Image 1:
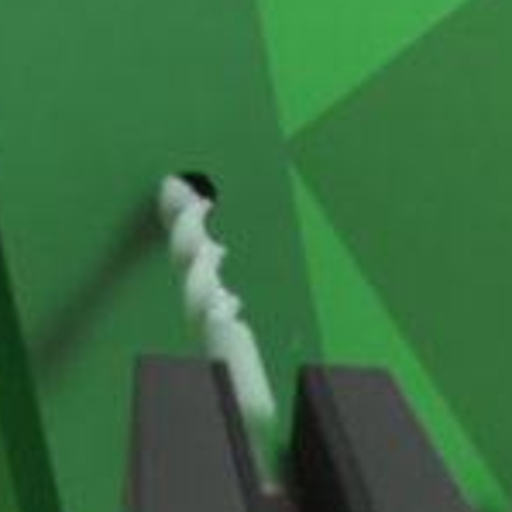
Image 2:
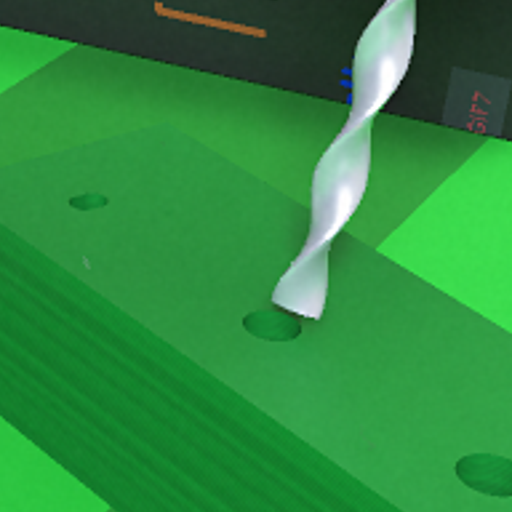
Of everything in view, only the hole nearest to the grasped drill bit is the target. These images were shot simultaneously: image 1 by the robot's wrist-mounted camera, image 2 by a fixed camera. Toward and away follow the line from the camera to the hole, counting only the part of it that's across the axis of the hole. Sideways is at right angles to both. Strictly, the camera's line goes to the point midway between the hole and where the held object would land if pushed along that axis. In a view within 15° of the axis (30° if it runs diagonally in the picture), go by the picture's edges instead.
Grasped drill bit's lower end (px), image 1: [181, 195]
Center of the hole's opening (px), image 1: [190, 198]
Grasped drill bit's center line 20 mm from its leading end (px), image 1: [202, 270]
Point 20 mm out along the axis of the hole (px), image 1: [271, 247]
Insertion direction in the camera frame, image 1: [-0.30, -0.18, 0.94]
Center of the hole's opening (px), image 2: [272, 325]
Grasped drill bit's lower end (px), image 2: [295, 308]
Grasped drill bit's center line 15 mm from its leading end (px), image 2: [346, 159]
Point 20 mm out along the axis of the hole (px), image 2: [302, 135]
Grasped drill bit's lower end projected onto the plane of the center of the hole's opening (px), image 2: [292, 327]
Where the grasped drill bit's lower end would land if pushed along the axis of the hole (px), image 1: [174, 191]
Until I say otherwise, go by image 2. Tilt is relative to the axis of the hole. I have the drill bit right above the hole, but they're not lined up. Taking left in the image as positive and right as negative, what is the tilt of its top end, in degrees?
-9°
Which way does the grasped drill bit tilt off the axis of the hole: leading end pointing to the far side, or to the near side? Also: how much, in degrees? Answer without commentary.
14° to the near side
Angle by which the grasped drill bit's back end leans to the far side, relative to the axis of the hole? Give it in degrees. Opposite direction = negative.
14
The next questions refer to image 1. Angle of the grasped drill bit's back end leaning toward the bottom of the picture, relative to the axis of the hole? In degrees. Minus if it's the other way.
13
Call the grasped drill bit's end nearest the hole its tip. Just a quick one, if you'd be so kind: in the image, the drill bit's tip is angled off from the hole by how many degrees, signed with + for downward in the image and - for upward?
-13°
